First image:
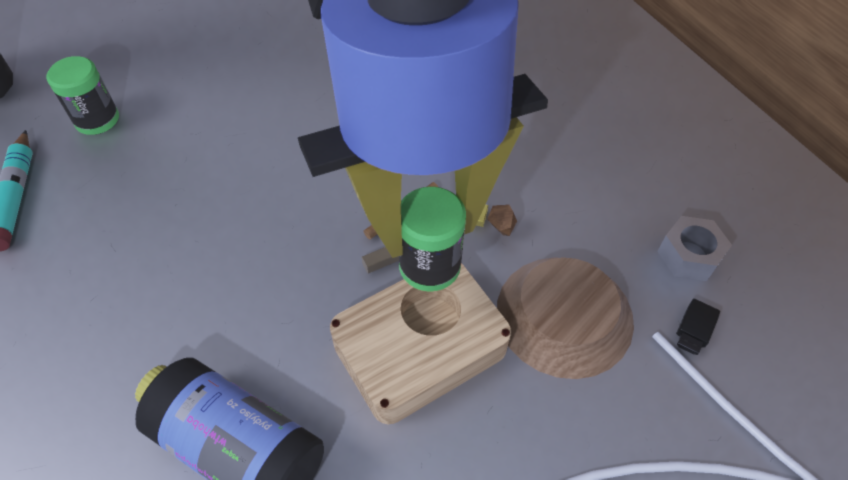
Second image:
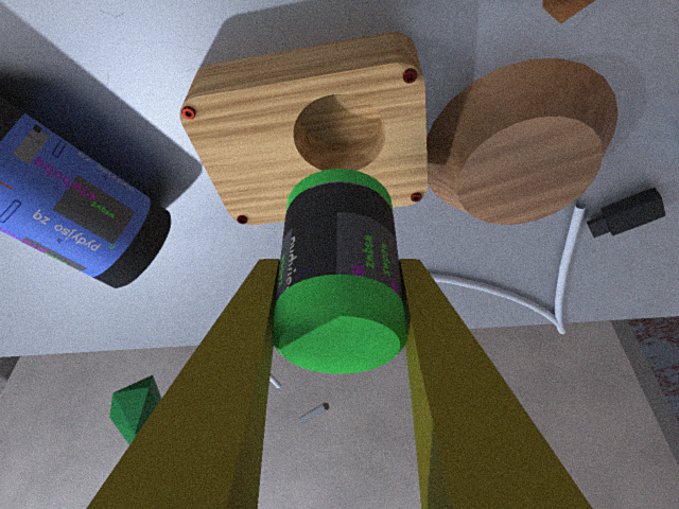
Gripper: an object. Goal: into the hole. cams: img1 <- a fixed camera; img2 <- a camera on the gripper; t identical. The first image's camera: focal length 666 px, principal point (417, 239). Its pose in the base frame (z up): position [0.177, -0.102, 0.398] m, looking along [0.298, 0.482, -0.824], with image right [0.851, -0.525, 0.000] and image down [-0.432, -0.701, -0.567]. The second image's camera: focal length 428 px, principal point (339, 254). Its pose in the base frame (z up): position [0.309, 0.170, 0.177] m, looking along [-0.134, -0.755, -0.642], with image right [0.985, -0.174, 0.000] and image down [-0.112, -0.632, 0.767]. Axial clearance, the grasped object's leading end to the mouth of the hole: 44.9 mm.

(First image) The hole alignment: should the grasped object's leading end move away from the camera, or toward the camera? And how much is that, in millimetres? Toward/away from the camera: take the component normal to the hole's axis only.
3 mm toward
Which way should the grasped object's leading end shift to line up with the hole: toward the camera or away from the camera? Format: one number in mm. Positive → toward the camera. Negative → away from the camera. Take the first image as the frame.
3
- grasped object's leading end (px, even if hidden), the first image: (430, 266)
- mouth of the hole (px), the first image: (430, 308)
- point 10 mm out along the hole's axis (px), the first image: (431, 300)
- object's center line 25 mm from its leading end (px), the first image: (430, 242)
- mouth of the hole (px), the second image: (339, 137)
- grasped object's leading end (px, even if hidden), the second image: (339, 206)
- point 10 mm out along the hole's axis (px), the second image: (339, 151)
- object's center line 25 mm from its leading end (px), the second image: (339, 263)
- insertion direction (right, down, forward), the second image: [0.00, -0.77, 0.64]
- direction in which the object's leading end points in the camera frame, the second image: [0.00, -0.77, 0.64]
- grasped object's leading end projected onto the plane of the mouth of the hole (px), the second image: (339, 130)
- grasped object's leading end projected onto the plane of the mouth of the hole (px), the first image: (428, 304)
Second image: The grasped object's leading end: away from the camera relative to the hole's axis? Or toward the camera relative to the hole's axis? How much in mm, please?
3 mm toward
